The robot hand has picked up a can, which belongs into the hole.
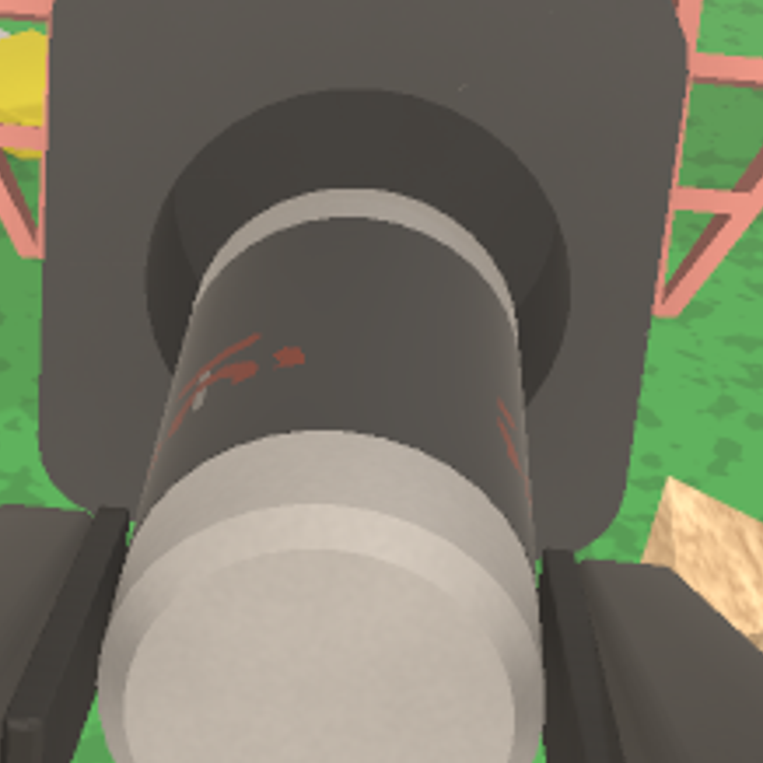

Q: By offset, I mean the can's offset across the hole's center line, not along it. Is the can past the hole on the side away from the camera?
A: Yes
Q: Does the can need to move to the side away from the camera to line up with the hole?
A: No
